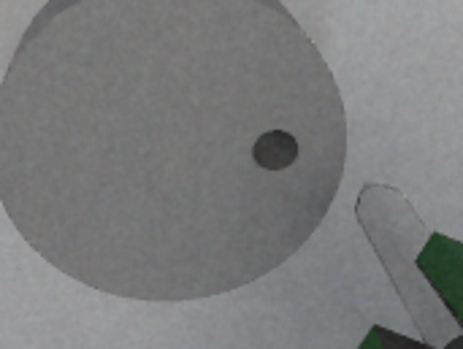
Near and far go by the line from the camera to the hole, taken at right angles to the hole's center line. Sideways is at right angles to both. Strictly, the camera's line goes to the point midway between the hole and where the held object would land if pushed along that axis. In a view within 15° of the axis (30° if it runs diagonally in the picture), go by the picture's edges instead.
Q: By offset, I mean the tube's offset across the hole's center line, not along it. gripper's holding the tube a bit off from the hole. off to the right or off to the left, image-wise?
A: to the right

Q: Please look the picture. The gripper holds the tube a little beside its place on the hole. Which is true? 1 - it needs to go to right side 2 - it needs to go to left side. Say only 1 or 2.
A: 2

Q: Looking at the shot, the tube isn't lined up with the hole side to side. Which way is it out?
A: Right

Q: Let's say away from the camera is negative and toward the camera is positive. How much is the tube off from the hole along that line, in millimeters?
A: +3.3 mm

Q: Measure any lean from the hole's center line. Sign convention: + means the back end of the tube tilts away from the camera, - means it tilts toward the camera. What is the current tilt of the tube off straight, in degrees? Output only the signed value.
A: -2
